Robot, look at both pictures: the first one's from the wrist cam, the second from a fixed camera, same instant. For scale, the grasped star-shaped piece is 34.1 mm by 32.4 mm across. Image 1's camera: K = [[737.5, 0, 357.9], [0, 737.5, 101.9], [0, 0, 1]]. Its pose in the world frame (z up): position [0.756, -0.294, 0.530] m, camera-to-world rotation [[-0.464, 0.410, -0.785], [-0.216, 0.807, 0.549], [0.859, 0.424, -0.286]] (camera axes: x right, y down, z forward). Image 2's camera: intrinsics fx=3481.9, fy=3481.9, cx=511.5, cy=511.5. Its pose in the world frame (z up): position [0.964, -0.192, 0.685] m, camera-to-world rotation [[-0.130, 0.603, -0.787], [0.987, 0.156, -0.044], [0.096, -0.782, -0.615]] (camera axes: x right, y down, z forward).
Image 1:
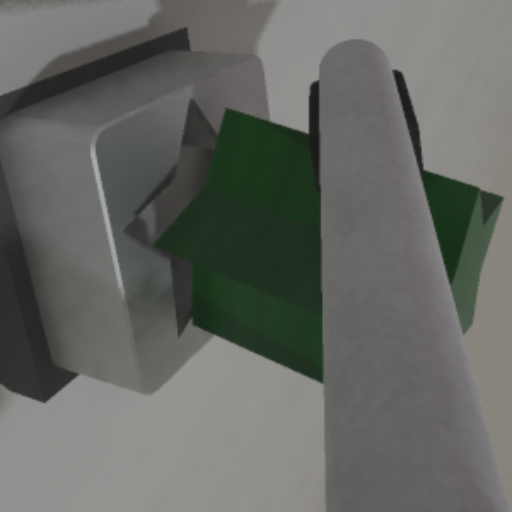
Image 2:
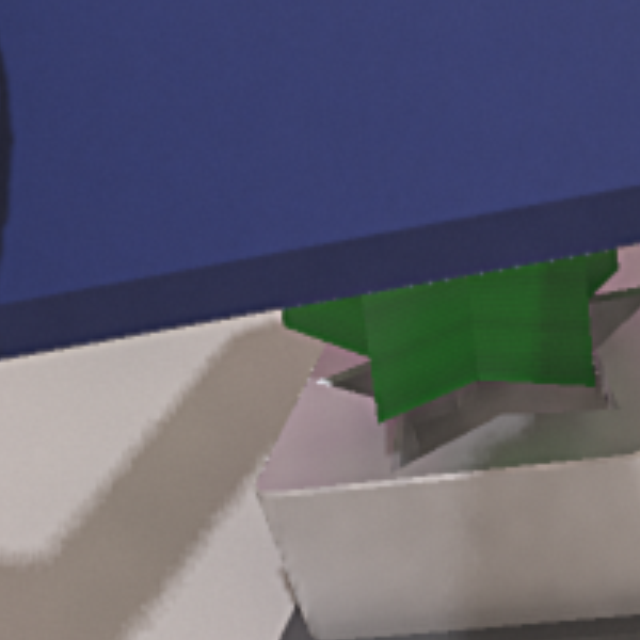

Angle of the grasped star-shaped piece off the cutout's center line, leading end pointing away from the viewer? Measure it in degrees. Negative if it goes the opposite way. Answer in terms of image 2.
5

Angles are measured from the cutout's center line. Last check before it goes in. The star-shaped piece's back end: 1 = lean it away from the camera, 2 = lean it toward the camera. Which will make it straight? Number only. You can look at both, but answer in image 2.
1

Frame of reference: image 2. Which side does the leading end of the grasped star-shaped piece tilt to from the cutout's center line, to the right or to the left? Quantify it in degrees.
Left, 11°

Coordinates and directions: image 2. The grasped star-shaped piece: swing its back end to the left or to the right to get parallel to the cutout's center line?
Left

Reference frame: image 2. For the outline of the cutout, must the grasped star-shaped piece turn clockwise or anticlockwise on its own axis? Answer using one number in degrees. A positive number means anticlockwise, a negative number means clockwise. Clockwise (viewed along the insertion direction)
-6

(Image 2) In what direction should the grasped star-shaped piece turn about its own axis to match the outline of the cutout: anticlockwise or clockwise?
Clockwise
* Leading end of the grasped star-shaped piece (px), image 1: (229, 209)
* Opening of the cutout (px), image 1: (209, 212)
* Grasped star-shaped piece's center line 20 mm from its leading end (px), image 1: (346, 253)
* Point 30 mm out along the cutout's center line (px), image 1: (383, 241)
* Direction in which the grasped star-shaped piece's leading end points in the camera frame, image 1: [-0.90, -0.26, 0.36]
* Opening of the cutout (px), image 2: (494, 361)
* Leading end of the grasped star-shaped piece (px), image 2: (461, 327)
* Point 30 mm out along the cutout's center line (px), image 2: (406, 98)
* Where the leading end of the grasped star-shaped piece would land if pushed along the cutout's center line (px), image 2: (475, 369)
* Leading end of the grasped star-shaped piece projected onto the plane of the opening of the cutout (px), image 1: (203, 205)

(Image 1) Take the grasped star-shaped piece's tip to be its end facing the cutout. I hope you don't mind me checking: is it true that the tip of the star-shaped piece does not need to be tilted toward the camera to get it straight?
Yes

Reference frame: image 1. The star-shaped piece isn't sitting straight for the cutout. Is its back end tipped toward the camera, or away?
Away

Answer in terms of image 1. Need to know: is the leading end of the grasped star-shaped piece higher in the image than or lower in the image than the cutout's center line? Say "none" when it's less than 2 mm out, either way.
none
